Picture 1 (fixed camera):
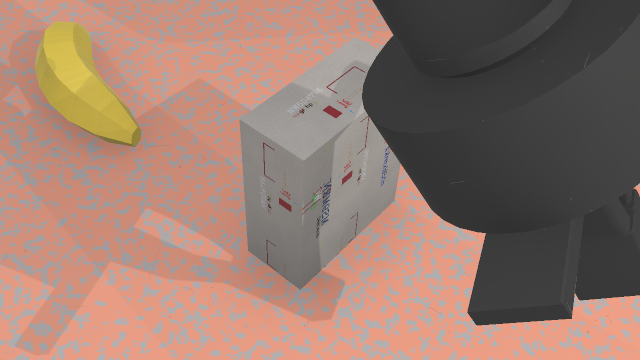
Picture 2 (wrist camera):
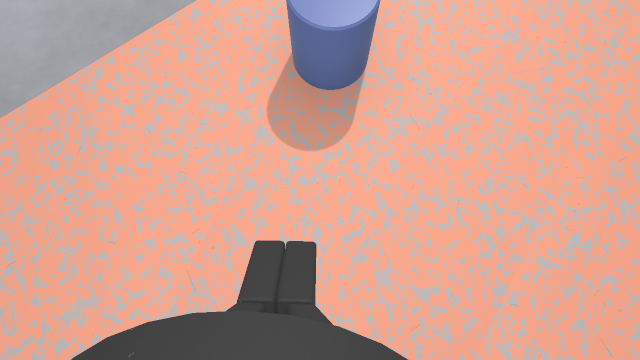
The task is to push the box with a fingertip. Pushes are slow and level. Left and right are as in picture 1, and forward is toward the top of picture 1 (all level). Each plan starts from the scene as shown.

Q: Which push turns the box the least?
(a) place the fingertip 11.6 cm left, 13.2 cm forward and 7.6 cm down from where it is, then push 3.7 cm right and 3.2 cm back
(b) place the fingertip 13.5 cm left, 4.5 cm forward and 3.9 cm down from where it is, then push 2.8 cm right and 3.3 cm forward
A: (b)
